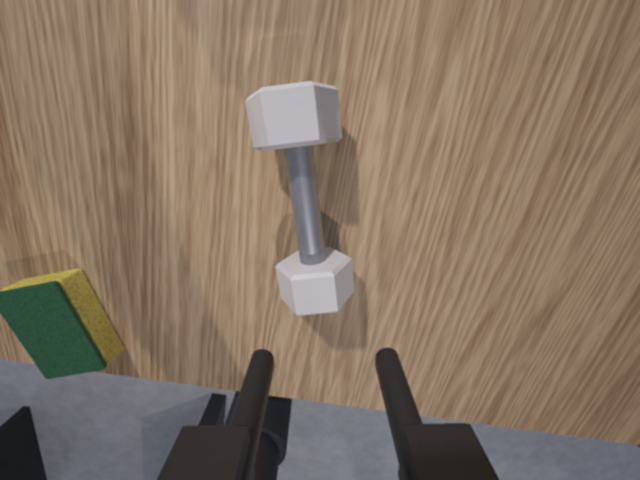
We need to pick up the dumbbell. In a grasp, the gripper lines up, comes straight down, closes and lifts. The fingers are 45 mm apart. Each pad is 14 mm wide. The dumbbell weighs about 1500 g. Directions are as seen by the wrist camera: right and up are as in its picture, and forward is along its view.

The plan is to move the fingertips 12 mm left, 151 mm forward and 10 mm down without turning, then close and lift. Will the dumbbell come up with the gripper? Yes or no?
No

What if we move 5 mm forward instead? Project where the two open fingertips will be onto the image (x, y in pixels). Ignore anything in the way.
[277, 355] and [373, 354]

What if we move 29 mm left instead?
[211, 359] and [311, 358]

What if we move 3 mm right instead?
[281, 359] and [382, 358]

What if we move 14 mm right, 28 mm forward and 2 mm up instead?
[307, 334] and [389, 333]

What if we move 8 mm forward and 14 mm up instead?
[277, 323] and [371, 321]

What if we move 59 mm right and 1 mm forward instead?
[405, 359] and [505, 357]

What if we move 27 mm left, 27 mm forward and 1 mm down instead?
[233, 341] and [315, 340]
